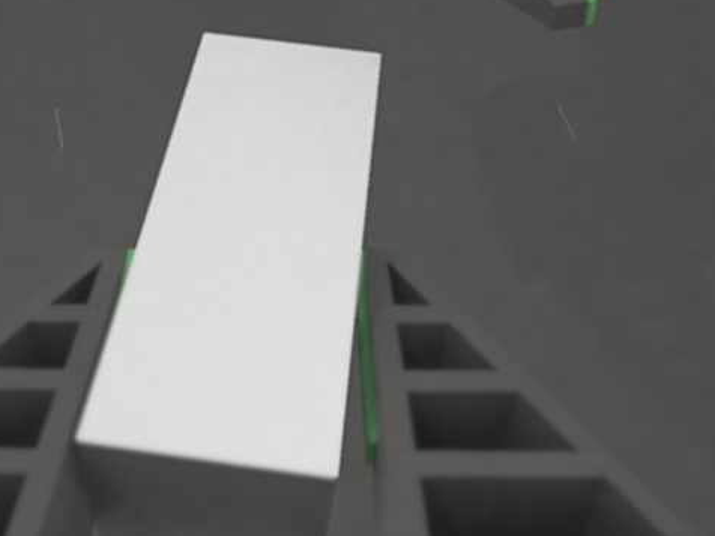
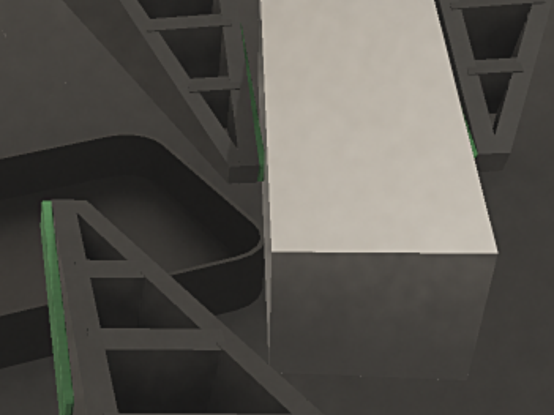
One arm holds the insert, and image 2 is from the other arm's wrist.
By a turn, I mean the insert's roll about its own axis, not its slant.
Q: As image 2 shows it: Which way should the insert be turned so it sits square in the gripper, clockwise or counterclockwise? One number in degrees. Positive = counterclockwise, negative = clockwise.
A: -3
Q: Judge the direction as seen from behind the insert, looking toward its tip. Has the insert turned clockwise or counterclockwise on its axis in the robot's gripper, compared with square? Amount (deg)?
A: 3° clockwise
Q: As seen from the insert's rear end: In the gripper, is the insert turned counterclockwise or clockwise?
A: clockwise
